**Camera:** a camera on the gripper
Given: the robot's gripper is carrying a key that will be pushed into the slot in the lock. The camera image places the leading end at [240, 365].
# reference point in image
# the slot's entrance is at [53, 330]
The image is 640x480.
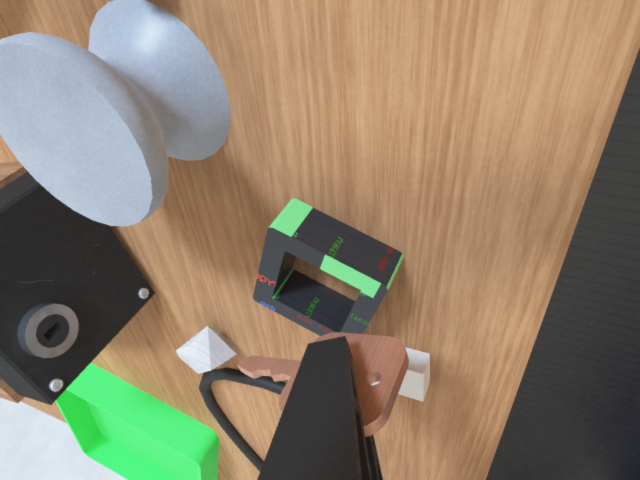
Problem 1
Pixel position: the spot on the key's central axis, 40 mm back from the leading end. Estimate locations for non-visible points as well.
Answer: [369, 382]
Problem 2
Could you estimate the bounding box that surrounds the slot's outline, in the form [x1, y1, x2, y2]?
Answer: [42, 321, 63, 340]
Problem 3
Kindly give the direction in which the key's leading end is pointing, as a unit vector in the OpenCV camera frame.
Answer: [-0.86, 0.03, 0.50]
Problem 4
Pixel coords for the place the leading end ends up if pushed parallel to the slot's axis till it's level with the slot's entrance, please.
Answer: [61, 331]
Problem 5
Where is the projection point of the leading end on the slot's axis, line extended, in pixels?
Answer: [233, 364]
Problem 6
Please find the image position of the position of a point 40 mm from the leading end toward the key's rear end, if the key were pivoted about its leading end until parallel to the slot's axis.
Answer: [370, 389]
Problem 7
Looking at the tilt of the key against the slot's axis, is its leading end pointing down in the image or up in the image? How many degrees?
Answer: down, 2 deg
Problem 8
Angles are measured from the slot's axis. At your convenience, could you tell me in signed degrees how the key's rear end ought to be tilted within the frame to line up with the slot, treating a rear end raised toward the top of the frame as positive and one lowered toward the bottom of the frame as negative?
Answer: -2°
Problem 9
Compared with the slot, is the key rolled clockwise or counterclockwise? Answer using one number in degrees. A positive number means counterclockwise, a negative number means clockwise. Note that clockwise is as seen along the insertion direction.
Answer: -4
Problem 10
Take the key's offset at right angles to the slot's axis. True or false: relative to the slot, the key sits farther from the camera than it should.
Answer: True
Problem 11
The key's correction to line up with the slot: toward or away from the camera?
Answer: Toward
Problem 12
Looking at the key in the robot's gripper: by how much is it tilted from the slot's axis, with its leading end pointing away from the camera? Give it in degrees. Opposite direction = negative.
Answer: +1
